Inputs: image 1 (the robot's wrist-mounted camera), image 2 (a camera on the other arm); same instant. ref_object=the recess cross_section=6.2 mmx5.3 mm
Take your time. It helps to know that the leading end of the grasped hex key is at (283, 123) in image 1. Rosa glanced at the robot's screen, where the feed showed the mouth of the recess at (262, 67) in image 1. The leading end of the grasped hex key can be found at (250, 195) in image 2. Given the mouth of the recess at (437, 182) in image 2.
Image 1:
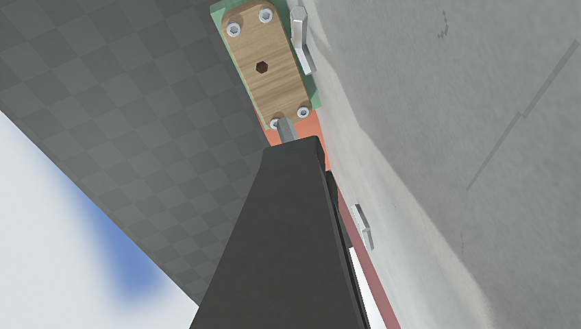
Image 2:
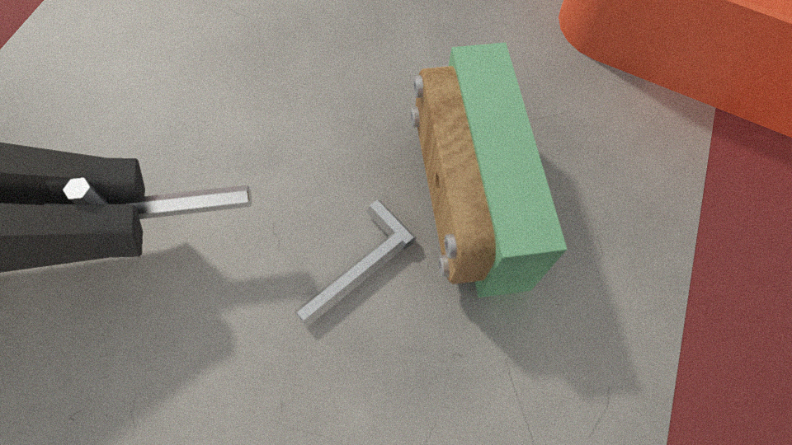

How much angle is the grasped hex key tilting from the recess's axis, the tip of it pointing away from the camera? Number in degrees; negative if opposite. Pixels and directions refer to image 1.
0
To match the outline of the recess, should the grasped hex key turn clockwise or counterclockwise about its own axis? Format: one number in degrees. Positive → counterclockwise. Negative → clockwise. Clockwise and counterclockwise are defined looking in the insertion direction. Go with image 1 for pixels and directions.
0
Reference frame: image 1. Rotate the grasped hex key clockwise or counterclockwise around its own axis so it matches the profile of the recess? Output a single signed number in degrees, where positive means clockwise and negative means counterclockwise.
0
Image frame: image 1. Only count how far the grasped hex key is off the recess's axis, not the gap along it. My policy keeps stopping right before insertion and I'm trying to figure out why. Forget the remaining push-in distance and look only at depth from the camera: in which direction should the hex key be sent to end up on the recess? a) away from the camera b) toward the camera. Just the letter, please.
b
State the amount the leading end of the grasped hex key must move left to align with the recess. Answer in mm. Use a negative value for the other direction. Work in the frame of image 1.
0.2
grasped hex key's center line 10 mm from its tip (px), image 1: (289, 137)
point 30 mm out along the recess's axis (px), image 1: (272, 94)
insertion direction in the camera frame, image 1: [-0.20, -0.56, 0.80]
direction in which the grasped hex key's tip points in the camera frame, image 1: [-0.20, -0.56, 0.80]
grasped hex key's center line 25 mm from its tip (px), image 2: (153, 206)
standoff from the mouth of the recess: 50.3 mm
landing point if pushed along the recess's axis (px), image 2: (435, 174)
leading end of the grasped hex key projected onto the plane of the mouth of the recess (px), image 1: (264, 72)
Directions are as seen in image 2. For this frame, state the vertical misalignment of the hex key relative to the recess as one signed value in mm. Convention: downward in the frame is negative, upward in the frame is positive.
+2.2 mm
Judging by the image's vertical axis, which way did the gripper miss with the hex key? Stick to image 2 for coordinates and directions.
Up
